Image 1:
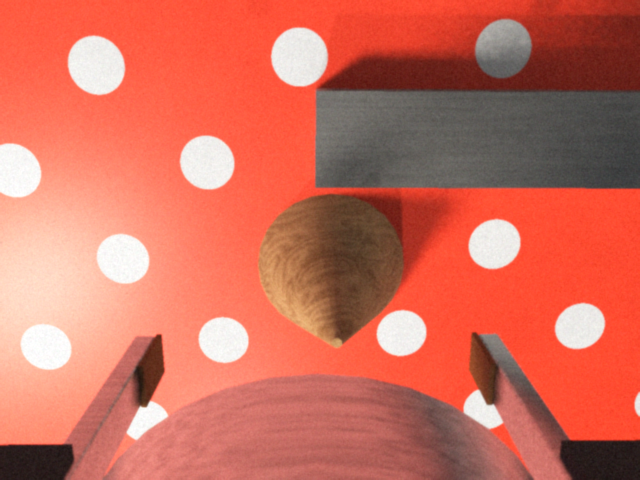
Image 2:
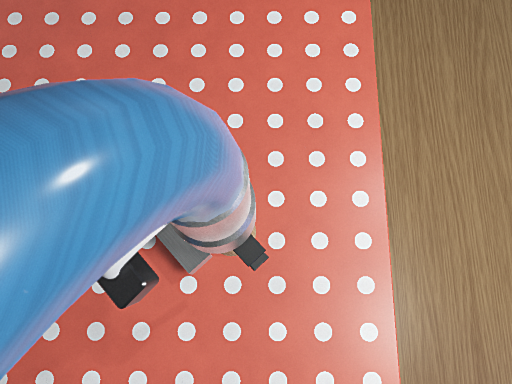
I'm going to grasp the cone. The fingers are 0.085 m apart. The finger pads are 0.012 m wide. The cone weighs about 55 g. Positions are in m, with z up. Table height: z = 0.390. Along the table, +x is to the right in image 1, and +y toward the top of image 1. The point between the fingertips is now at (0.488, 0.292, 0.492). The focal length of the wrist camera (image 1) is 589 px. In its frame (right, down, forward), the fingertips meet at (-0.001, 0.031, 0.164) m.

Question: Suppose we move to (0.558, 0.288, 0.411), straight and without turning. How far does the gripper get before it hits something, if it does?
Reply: About 0.061 m

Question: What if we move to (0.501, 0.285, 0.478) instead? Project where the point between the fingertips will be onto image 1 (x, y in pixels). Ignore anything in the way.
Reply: (359, 350)

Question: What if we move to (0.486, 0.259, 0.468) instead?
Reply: (308, 409)
